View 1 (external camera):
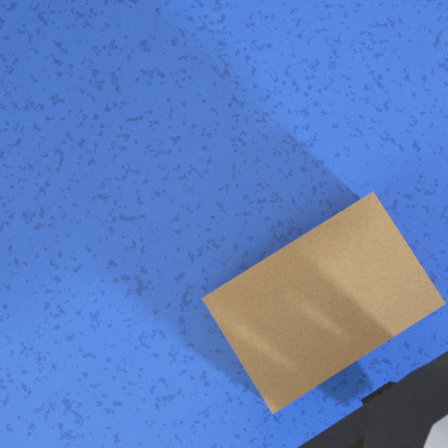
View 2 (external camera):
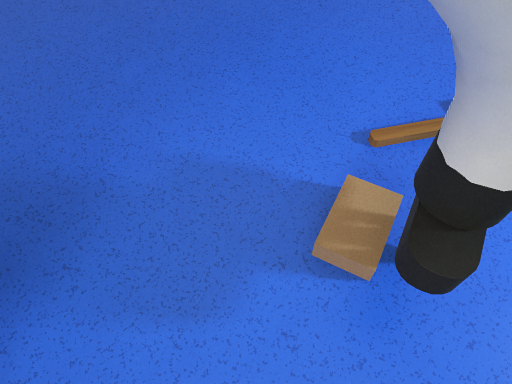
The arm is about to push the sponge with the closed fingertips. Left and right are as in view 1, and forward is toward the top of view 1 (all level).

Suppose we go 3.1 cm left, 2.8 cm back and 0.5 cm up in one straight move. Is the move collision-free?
Yes.
